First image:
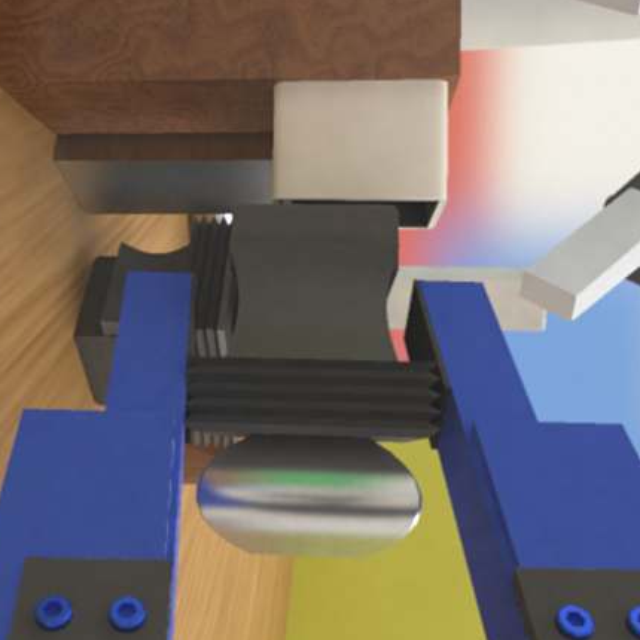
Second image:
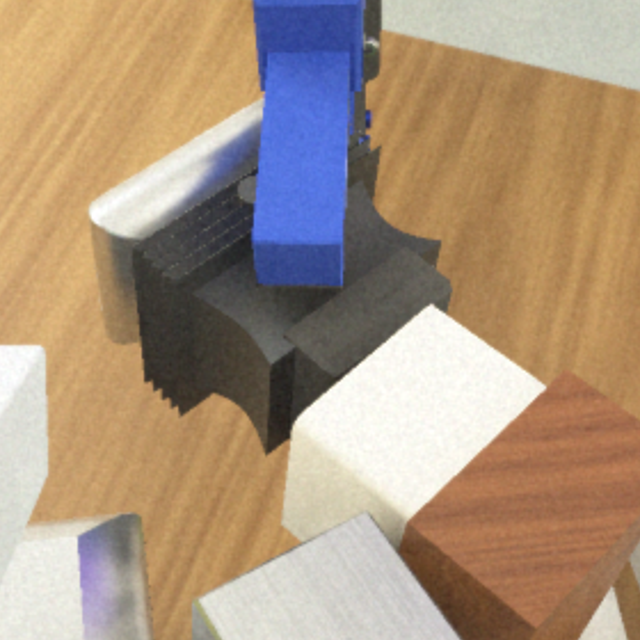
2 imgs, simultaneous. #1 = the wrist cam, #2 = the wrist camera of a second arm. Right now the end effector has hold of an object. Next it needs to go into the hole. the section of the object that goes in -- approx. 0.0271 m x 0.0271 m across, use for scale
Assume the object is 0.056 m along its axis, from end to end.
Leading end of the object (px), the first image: (315, 223)
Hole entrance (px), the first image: (358, 215)
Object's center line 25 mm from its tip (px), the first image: (312, 364)
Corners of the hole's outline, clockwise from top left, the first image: (281, 200), (437, 200), (425, 227), (291, 227)
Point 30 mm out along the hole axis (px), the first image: (356, 372)
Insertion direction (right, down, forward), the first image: [0.03, -0.99, 0.10]
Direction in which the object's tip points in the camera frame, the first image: [0.03, -0.99, 0.16]
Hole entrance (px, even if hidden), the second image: (355, 418)
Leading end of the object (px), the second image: (386, 380)
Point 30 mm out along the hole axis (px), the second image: (216, 308)
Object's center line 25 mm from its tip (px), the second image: (282, 290)
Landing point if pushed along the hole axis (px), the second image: (406, 395)
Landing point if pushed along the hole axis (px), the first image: (316, 200)
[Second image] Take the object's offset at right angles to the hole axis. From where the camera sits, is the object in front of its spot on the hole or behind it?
behind
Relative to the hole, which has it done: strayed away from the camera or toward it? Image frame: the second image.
away
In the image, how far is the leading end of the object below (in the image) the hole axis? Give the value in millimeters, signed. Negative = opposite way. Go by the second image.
-8
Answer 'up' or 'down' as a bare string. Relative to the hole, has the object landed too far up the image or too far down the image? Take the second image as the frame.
up
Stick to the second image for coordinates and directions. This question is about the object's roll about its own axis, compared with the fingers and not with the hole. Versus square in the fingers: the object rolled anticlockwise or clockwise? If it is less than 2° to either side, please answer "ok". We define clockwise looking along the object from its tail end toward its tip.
Anticlockwise
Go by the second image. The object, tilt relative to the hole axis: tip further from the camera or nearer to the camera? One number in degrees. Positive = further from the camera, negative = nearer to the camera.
-2
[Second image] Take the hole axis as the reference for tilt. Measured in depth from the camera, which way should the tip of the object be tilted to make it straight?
Away from the camera
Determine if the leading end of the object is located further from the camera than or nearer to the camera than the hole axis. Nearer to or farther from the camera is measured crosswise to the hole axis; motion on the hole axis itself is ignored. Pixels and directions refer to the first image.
Nearer
